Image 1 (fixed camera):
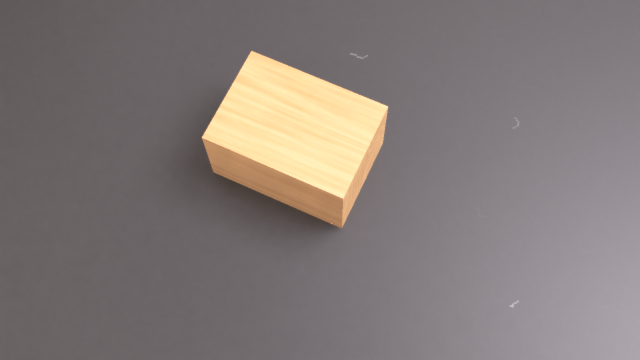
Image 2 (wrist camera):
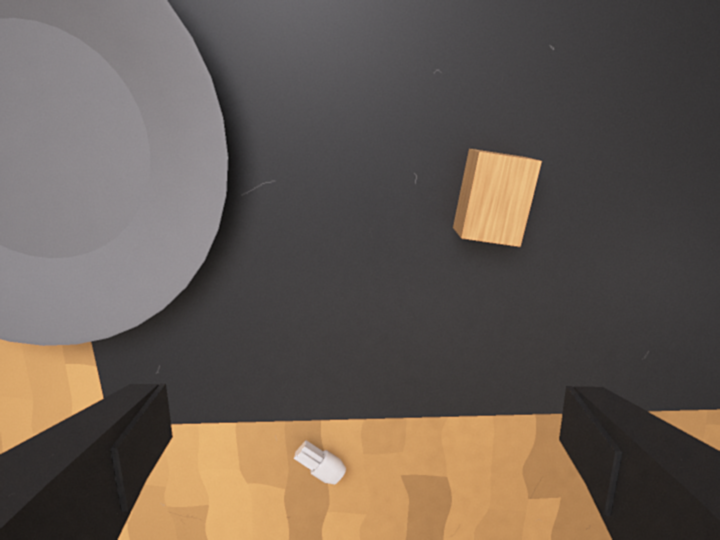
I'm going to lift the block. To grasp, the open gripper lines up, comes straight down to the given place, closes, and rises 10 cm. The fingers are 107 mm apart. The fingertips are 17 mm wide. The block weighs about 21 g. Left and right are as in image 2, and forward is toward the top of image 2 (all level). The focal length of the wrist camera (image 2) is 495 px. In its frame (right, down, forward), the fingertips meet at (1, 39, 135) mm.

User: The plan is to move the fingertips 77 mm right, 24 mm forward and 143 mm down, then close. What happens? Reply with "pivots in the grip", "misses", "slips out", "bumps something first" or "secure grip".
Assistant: secure grip

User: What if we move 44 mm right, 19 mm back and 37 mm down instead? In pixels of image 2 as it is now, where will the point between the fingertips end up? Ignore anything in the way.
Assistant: (488, 400)

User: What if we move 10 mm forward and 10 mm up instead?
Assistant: (365, 399)

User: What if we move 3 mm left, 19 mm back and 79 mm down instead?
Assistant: (358, 346)

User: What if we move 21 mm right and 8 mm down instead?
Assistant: (438, 395)
